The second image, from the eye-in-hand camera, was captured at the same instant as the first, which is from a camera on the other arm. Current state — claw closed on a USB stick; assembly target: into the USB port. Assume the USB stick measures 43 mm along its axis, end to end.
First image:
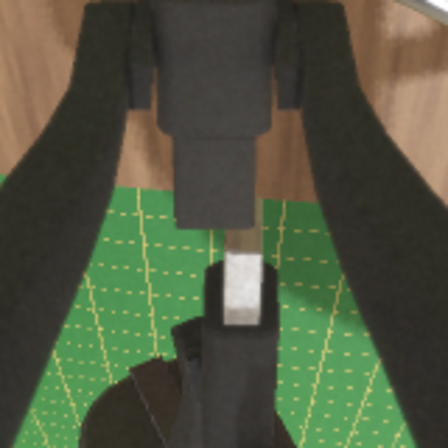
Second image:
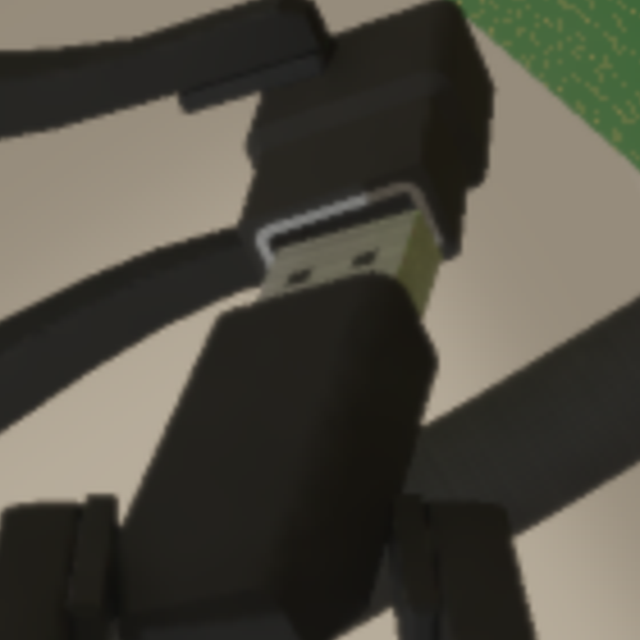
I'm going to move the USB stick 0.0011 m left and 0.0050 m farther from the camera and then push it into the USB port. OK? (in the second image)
Not yet. Tilt the USB stick's tail end 5° right and 4° closer to the camera, pivoting on its tip. Then make that move, and guide it straight in.

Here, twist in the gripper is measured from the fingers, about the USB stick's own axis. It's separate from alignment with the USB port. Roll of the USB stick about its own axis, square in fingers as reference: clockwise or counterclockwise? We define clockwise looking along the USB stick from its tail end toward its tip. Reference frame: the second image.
Counterclockwise

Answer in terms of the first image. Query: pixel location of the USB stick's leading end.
[243, 222]

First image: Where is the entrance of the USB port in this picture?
[214, 179]

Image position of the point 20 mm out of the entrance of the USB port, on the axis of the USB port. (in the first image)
[214, 296]

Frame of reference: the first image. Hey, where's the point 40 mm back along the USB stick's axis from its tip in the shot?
[236, 439]

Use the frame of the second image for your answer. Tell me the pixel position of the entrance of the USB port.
[348, 240]

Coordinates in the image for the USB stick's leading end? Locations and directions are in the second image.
[359, 252]

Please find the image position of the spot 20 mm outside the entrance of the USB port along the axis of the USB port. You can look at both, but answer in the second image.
[319, 373]

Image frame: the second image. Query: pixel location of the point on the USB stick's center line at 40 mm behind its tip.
[226, 607]

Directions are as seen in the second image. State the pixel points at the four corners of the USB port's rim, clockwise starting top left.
[264, 237], [409, 189], [432, 243], [289, 288]

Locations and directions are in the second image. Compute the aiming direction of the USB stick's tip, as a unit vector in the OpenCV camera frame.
[0.24, -0.58, 0.78]

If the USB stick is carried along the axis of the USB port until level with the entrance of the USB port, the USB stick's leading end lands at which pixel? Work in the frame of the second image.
[372, 189]

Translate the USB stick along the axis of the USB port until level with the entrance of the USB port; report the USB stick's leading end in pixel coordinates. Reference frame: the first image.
[244, 159]
